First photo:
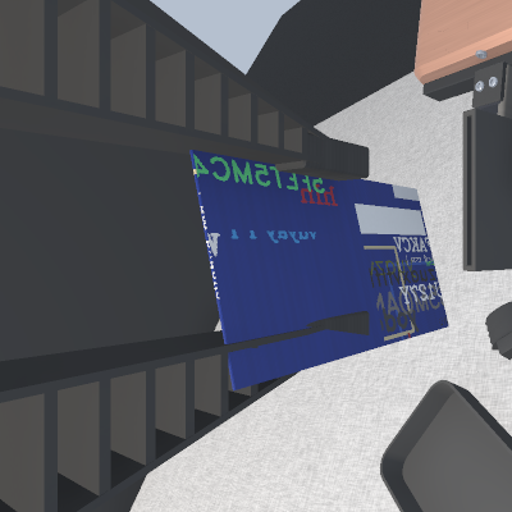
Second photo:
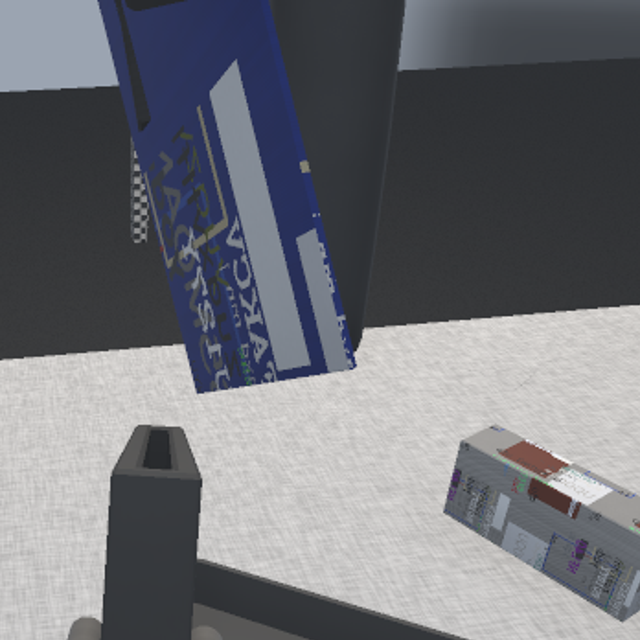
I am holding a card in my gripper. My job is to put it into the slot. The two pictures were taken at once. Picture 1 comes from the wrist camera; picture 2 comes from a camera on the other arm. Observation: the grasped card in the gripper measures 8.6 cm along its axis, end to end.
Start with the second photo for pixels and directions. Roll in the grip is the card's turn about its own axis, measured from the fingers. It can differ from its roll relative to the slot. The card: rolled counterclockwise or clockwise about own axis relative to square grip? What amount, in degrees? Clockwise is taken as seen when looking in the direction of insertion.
16° counterclockwise

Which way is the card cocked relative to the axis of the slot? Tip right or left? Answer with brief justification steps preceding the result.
Tip at [259, 384]
50 mm back along its center line: [168, 19]
If it were straight, that would be at [287, 3]
The difference has a component of 117.8 px left
At about 7.63 px/mm, that's 117.8 / 7.63 = 15.4 mm
Its tail end leans asin(15.4 / 50) = 18° that way, so its tip points right
Final answer: right

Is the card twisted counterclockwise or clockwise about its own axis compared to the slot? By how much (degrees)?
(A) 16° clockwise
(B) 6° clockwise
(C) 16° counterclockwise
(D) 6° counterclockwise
C

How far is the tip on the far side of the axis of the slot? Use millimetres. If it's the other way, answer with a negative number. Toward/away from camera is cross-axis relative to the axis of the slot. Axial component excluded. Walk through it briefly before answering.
The second photo: tip at [259, 384], slot at [158, 441]
The first photo: tip at [431, 256], slot at [468, 190]
Let g be the gap along the axis, d the offset away from the second photo's camera, and s the offset to the right in the second photo
s ≈ 11.5 mm
In the second photo it looks 8.7 mm out along the axis: 1.0 g + 0.08 d = 8.7
In the first photo it looks 26.5 mm across the axis (down is positive): 1.0 d + 0.09 s = 26.5
Solving: g = 6.7 mm, d = 25.5 mm
Final answer: 25.5

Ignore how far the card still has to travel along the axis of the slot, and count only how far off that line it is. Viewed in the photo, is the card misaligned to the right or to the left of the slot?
Right
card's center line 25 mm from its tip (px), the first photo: [390, 258]
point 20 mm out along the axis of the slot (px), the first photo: [425, 185]
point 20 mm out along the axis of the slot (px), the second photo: [171, 256]
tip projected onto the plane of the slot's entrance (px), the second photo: [255, 434]
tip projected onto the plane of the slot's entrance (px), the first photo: [445, 256]
